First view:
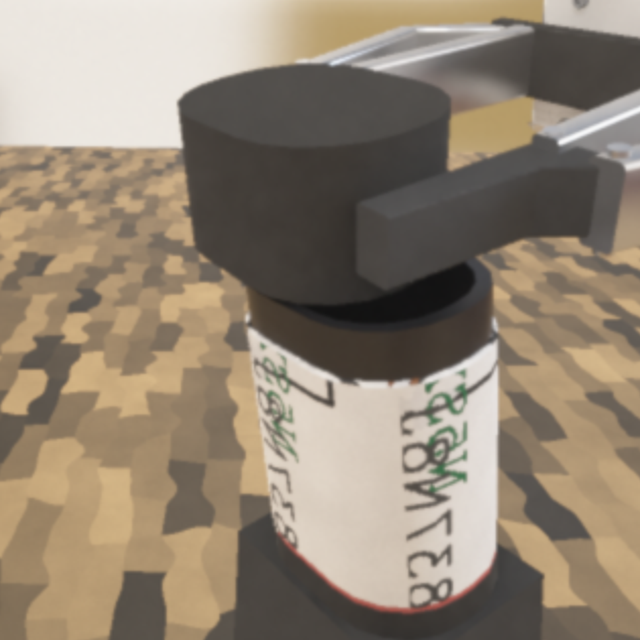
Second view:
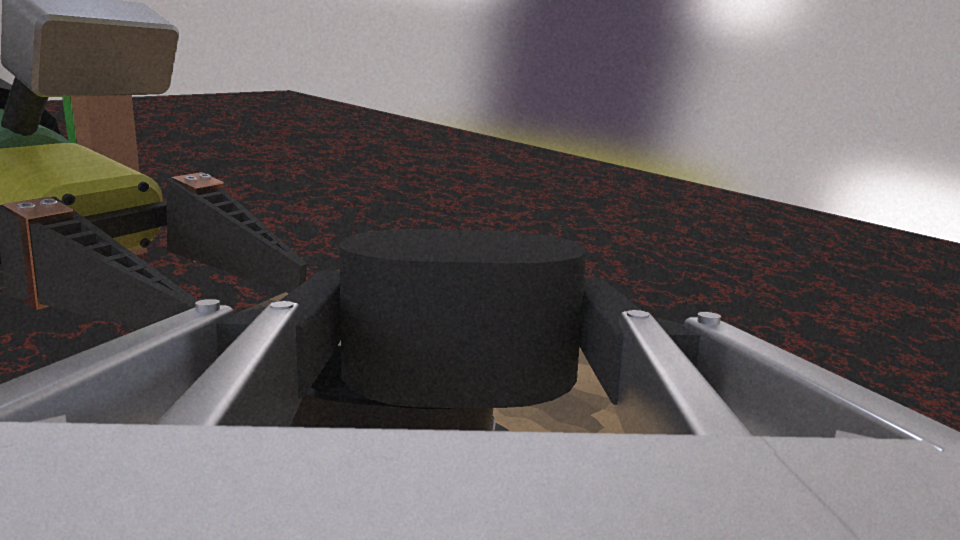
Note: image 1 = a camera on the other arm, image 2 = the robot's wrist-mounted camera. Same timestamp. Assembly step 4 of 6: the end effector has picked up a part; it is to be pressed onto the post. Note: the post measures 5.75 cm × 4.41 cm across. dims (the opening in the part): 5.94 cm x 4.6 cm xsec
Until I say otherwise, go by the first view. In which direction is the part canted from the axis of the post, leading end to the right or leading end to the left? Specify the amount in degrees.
left, 3.1°
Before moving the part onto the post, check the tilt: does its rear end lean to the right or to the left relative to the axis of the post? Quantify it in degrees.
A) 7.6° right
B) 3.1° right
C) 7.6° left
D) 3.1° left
B
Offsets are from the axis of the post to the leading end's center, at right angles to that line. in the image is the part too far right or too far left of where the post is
too far left
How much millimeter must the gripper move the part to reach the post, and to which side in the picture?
10.7 mm to the right
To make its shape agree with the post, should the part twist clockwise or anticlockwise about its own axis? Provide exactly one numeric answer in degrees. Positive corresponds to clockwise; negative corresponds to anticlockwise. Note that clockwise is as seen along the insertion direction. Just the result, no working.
-1.2
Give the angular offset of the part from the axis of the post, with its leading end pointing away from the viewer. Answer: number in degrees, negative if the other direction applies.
3.8
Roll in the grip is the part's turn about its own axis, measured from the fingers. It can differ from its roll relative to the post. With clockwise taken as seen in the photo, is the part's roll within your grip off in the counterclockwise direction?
Yes
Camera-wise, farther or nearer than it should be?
Farther
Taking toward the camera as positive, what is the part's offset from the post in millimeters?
-14.7 mm
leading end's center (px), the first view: [311, 239]
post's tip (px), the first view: [360, 272]
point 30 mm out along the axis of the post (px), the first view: [351, 143]
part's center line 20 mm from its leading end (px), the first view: [308, 162]
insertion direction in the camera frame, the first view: [0.15, 0.89, 0.42]
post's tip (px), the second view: [393, 371]
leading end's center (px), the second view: [460, 368]
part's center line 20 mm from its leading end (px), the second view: [461, 298]
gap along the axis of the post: 2.8 mm
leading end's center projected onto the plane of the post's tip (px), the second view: [458, 377]
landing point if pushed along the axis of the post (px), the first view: [312, 250]
